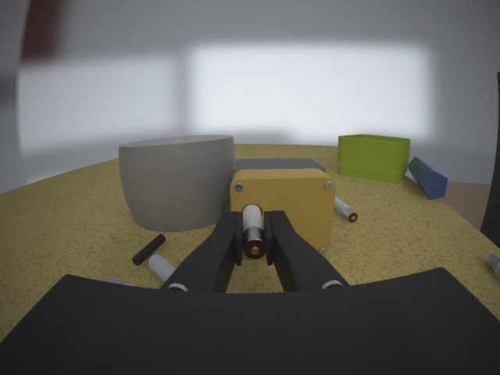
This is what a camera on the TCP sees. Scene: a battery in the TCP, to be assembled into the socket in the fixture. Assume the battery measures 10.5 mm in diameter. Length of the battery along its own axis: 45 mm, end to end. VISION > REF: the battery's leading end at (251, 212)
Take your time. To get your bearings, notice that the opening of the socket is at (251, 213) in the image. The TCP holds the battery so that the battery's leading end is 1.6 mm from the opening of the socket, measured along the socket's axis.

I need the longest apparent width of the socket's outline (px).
22
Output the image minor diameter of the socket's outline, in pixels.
20
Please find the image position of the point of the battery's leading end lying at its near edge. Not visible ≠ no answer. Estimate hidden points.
(251, 204)
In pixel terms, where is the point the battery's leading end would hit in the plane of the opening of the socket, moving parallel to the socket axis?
(251, 211)
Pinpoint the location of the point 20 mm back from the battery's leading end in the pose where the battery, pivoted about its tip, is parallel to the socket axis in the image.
(251, 227)
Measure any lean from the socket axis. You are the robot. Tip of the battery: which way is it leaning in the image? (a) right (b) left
b
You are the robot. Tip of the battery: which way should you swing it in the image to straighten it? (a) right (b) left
a
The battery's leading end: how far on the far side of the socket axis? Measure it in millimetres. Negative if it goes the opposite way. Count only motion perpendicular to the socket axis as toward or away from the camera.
-1.5
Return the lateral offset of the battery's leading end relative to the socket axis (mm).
1.5
